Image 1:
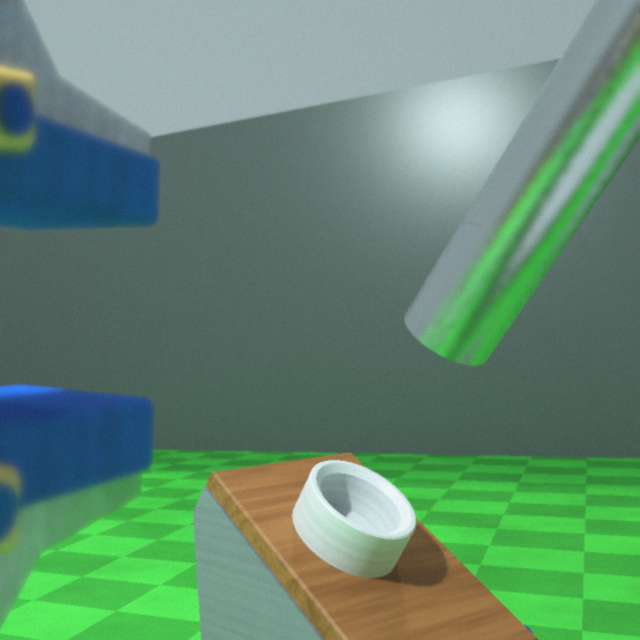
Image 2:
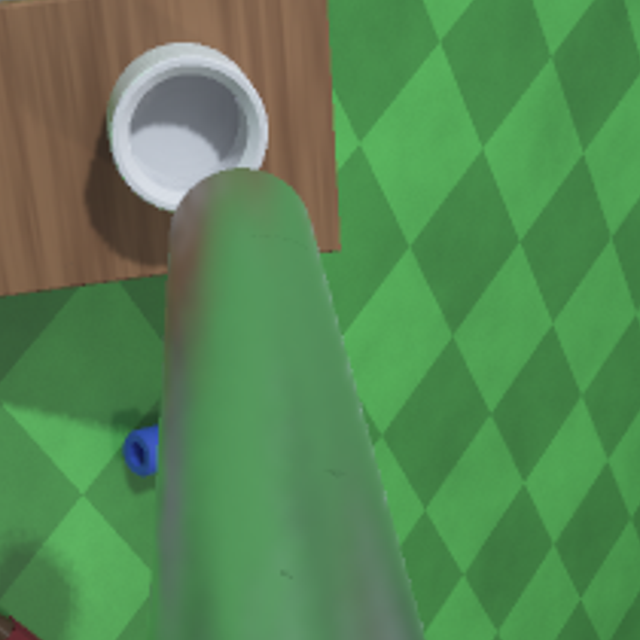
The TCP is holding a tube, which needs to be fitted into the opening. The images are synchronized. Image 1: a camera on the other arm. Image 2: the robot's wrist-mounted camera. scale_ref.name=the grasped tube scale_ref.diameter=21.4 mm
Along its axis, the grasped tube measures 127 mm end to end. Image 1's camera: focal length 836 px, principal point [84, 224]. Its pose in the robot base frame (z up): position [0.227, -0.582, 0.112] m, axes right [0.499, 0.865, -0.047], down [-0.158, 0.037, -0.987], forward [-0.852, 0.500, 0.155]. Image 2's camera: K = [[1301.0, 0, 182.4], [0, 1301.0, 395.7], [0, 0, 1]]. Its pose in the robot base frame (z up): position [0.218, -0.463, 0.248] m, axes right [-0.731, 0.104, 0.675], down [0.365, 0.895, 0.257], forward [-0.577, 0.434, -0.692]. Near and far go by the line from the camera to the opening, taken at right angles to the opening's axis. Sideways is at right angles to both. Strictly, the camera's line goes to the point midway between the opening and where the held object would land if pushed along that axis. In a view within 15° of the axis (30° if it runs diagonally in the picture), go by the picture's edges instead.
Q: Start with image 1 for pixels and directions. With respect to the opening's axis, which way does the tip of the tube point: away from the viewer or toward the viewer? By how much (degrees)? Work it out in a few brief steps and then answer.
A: Tip at [445, 336]
50 mm back along its center line: [557, 163]
If it were straight, that would be at [539, 152]
The difference has a component of 2.6 px toward the viewer
At about 0.68 px/mm, that's 2.6 / 0.68 = 3.8 mm
Its tail end leans asin(3.8 / 50) = 4° that way, so its tip points away from the viewer
Answer: 4° away

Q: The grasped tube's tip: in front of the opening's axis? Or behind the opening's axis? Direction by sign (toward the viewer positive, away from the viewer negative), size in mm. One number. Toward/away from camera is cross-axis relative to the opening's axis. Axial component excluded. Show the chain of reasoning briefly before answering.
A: Image 1: tip at [445, 336], opening at [363, 496]
Image 2: tip at [240, 237], opening at [189, 137]
Let g be the gap along the axis, d the offset away from image 1's camera, and s the offset to the right in image 1
s ≈ 0.1 mm
In image 1 it looks 44.6 mm out along the axis: 0.85 g + 0.53 d = 44.6
In image 2 it looks 16.7 mm out along the axis: 0.26 g + 0.94 d + 0.22 s = 16.7
Solving: g = 50.0 mm, d = 3.9 mm
Answer: -3.9

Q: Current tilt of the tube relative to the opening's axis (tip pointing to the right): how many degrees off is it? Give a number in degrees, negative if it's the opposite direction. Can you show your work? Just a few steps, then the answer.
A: Tip at [445, 336]
50 mm back along its center line: [557, 163]
If it were straight, that would be at [539, 152]
The difference has a component of 21.1 px to the right
At about 4.95 px/mm, that's 21.1 / 4.95 = 4.3 mm
Its tail end leans asin(4.3 / 50) = 5° that way, so its tip points to the left
Answer: -5

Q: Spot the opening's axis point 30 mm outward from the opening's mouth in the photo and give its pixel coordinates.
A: [408, 407]

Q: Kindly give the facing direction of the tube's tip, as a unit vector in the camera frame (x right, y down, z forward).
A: [-0.29, 0.83, 0.48]

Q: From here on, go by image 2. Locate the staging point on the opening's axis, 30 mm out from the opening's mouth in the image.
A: [210, 182]

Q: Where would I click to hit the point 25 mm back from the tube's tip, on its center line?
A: [246, 295]

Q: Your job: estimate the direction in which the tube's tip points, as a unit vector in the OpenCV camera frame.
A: [0.01, -0.42, 0.91]

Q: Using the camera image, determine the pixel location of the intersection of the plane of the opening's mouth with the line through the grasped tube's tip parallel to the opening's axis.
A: [200, 152]

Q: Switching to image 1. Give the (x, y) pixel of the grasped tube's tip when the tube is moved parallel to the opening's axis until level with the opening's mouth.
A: [366, 490]
